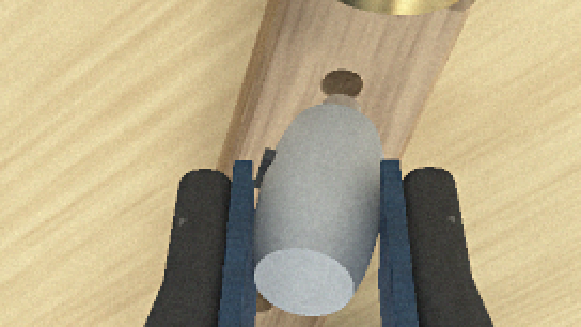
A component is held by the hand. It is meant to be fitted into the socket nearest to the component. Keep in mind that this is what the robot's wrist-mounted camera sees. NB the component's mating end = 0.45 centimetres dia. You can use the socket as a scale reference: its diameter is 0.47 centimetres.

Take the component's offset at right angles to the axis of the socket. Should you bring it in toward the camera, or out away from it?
Out away from it

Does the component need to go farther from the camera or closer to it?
Farther from the camera, by 3 mm.

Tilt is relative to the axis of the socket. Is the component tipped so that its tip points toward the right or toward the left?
Its tip points toward the right.

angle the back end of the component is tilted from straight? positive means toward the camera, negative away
+5°
